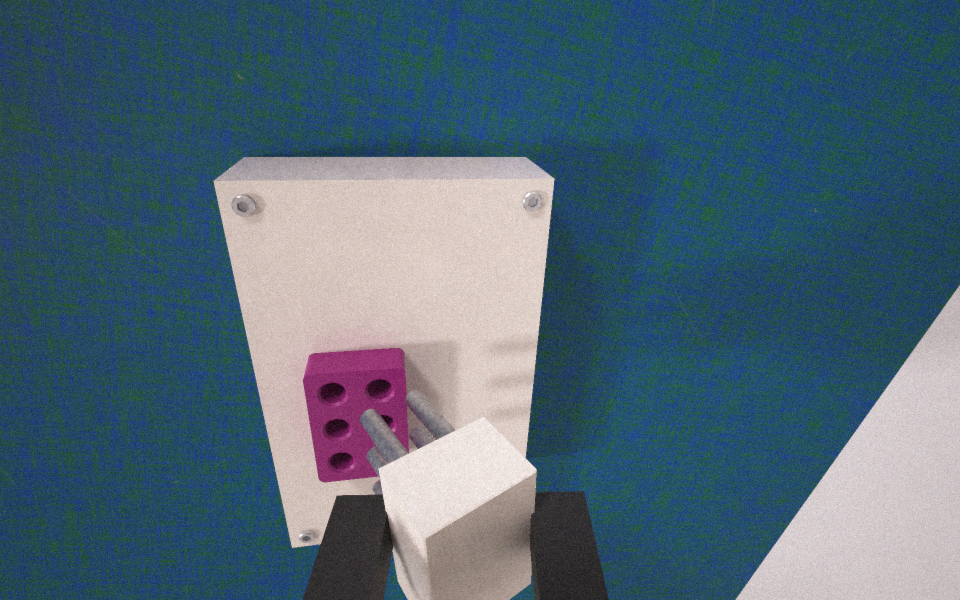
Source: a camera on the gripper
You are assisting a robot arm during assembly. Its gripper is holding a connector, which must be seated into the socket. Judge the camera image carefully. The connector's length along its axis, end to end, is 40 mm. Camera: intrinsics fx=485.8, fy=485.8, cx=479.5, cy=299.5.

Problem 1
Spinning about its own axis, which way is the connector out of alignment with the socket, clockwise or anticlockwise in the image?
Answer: It's out anticlockwise.
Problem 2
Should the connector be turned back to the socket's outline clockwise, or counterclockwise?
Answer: clockwise
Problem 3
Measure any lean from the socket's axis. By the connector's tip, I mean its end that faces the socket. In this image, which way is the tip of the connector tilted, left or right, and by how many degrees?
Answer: Left, 24 degrees
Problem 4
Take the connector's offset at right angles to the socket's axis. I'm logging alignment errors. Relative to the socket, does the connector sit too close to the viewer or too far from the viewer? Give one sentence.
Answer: It sits too close to the viewer.
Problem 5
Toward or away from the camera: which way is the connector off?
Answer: Toward the camera
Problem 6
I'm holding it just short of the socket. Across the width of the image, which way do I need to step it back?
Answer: To the left.
